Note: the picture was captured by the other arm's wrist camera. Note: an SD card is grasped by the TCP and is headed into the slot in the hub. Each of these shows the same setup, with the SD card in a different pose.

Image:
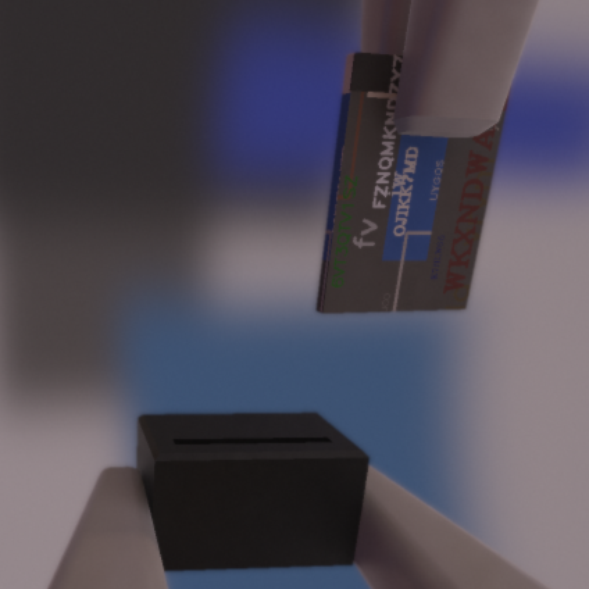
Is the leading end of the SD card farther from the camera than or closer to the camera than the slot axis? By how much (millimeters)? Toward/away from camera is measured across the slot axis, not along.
Farther, 7.8 mm

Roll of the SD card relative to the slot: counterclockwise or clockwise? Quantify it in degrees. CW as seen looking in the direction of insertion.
Counterclockwise, 10 deg

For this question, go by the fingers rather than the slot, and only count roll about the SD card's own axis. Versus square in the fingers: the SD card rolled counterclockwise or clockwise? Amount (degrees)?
Counterclockwise, 10 deg

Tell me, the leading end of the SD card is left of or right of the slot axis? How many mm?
Right, 17.7 mm

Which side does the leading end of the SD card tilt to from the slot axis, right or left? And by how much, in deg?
0 deg
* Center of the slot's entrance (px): [252, 440]

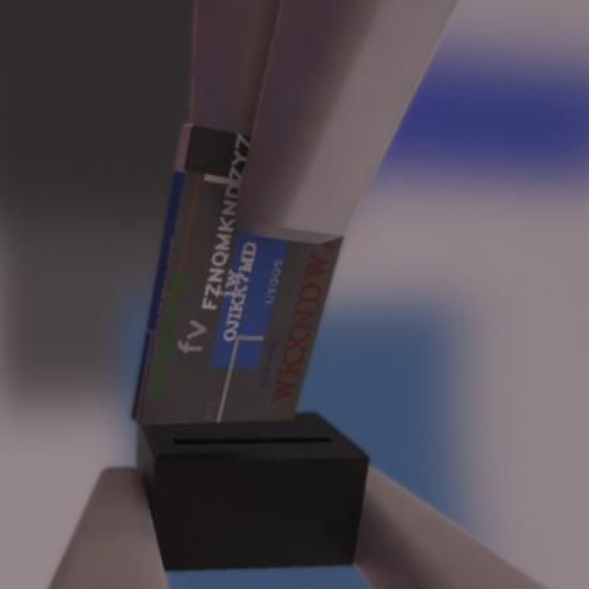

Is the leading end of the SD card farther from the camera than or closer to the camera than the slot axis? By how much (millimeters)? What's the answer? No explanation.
Closer, 18.1 mm

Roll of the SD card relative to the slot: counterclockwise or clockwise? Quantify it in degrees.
Counterclockwise, 23 deg

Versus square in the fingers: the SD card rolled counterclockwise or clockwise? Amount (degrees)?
0 deg

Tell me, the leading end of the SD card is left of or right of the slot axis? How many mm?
Left, 5.2 mm

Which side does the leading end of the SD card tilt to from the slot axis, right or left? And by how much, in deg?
Left, 9 deg
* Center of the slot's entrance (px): [252, 440]

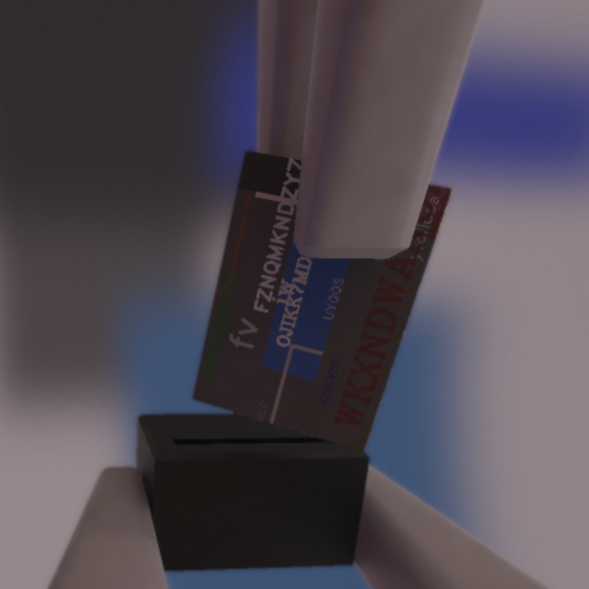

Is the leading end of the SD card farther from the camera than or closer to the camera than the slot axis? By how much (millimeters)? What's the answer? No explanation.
Closer, 10.6 mm

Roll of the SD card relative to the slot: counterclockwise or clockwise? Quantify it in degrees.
Clockwise, 30 deg

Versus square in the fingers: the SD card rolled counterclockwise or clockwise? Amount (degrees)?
Clockwise, 30 deg

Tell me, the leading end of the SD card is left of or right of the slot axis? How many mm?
Right, 3.0 mm

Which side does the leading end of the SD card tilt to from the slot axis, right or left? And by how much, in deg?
Left, 9 deg
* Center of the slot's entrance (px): [252, 440]

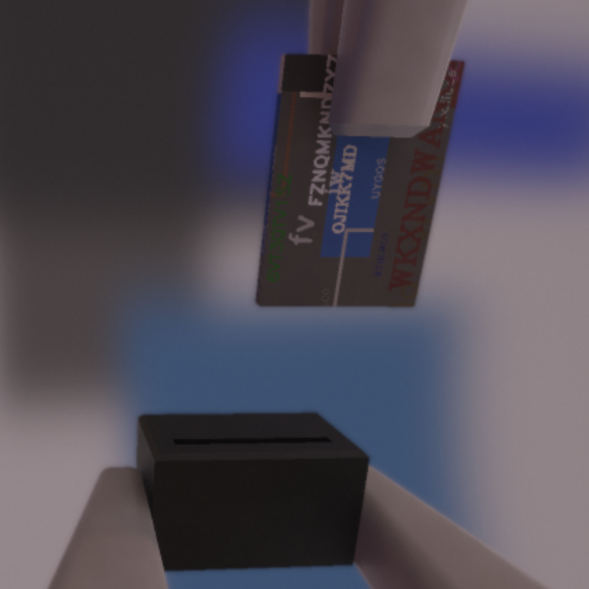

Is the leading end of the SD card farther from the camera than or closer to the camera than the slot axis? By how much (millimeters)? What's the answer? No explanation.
Farther, 7.9 mm

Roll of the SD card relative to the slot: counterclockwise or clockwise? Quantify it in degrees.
0 deg

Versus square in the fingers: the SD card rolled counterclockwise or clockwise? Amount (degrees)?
0 deg

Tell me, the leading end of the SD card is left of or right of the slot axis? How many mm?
Right, 9.9 mm

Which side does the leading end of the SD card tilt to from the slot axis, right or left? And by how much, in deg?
Left, 1 deg
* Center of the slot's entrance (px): [252, 440]

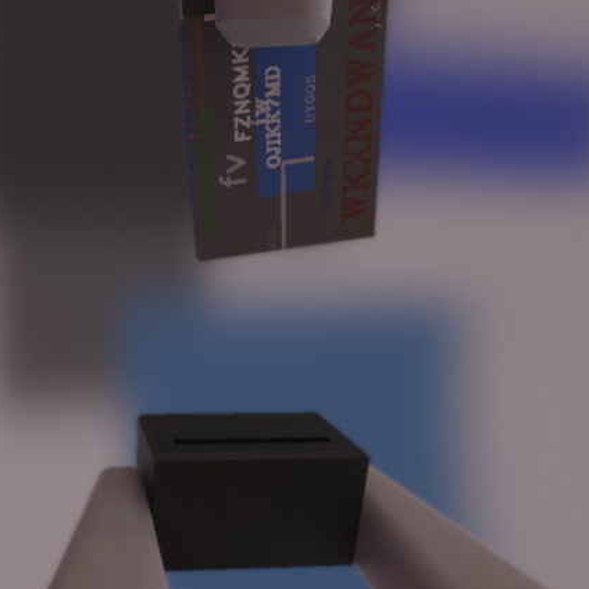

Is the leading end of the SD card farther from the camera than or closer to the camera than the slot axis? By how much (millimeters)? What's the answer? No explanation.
Closer, 1.3 mm

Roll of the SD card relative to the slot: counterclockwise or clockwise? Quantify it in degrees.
Clockwise, 1 deg

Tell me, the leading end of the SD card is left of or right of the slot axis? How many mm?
Right, 1.9 mm

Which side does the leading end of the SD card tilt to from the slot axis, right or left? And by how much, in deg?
Right, 6 deg
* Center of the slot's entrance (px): [252, 440]

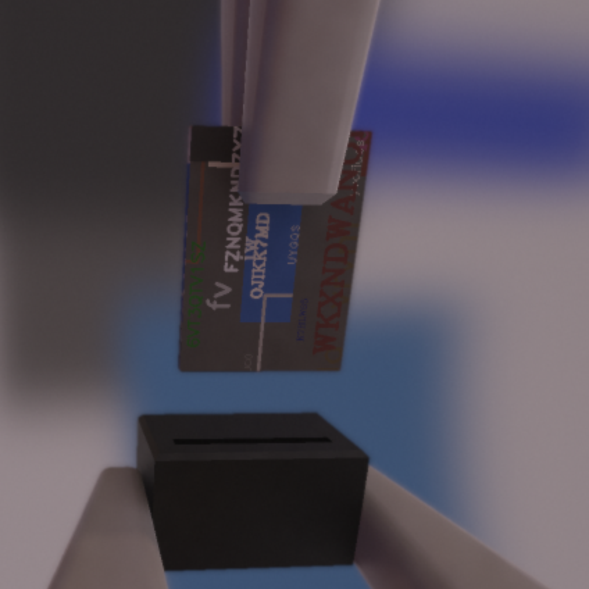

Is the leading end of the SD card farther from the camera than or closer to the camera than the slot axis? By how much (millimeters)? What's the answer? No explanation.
0.0 mm

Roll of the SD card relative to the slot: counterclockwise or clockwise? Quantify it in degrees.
0 deg

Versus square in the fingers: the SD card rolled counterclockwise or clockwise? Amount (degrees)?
0 deg

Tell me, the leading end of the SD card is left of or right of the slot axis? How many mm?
0.0 mm

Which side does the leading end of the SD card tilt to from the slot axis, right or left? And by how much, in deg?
0 deg
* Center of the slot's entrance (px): [252, 440]

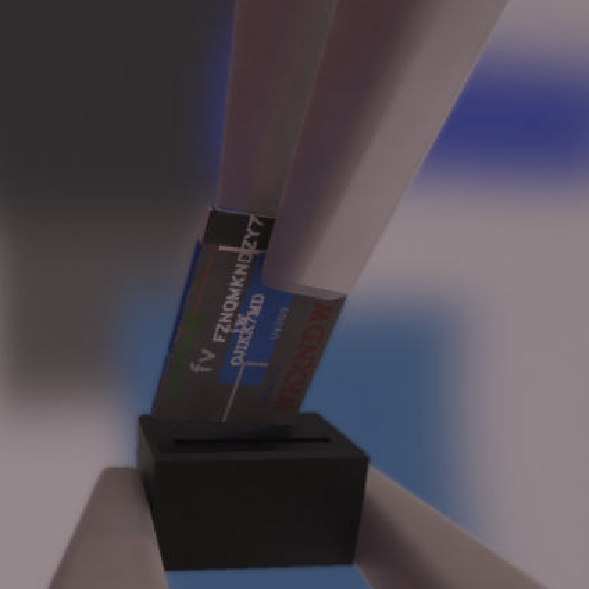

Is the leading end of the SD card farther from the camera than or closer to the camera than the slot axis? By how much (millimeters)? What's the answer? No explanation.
Farther, 4.4 mm

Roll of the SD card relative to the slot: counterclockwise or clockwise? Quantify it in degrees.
Counterclockwise, 9 deg

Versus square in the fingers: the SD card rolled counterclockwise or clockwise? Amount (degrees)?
Clockwise, 10 deg

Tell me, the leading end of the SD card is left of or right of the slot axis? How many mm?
Left, 4.8 mm

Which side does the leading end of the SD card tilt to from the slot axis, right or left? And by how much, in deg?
Left, 13 deg
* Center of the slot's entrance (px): [252, 440]

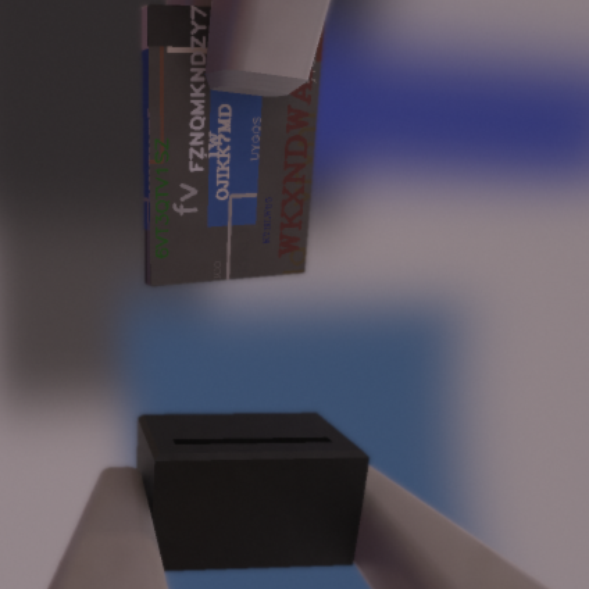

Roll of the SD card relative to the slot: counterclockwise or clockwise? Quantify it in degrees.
Counterclockwise, 14 deg

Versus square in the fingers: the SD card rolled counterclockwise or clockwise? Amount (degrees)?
Clockwise, 3 deg

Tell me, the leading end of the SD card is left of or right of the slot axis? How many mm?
Left, 5.6 mm

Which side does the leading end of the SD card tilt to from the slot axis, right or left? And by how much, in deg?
Right, 2 deg
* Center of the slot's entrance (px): [252, 440]
